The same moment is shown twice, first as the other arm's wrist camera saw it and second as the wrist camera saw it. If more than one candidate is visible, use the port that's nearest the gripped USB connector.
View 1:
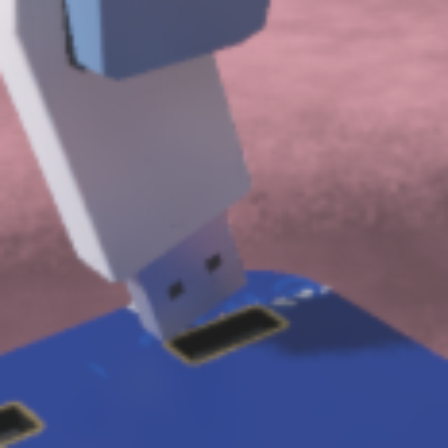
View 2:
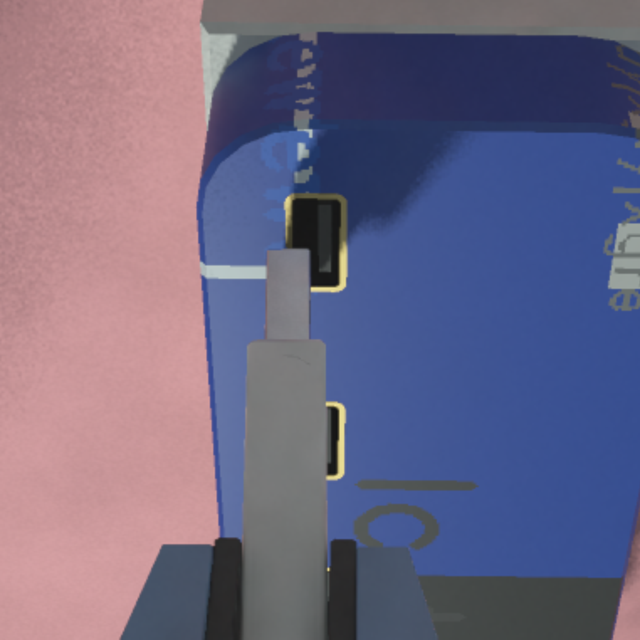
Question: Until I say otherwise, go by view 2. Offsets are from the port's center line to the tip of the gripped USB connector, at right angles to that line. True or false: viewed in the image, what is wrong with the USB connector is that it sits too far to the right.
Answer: False

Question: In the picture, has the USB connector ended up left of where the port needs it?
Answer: Yes

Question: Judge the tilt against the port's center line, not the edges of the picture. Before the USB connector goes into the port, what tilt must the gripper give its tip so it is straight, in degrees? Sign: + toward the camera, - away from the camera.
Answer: -17°

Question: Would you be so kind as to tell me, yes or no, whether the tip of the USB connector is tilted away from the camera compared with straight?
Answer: No

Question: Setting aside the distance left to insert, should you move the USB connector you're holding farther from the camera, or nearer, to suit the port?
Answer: Nearer

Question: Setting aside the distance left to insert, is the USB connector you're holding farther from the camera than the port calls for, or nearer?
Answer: Farther

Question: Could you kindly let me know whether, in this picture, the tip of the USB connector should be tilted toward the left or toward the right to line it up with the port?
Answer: The tip should be tilted toward the right.

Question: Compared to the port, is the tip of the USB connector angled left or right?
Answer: Left.

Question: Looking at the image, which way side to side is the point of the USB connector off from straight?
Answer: Left
